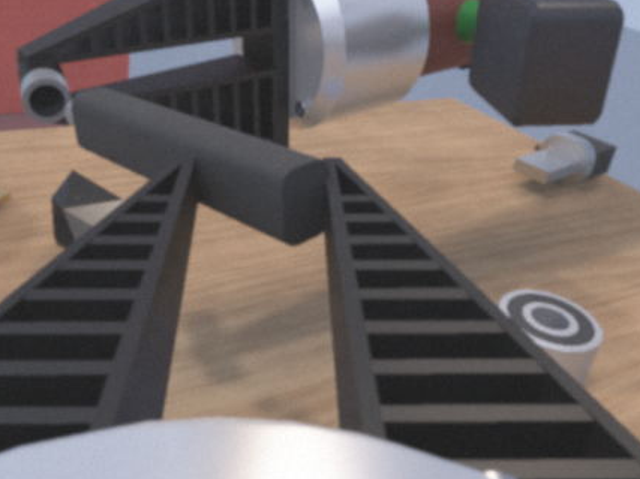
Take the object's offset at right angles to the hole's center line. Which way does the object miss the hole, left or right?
right
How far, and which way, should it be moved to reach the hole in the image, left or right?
5.9 mm left
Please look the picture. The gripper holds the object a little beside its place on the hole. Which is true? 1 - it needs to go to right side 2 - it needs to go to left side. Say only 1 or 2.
2
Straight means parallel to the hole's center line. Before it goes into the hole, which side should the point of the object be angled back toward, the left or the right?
It should be angled back toward the right.
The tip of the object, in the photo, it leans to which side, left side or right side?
left
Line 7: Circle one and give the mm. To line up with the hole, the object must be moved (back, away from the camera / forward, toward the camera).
Forward, toward the camera, 1.2 mm
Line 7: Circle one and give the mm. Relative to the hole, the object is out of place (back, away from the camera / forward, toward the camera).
Back, away from the camera, 1.2 mm
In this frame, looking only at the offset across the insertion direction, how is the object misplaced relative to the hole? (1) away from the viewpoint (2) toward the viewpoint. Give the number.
1
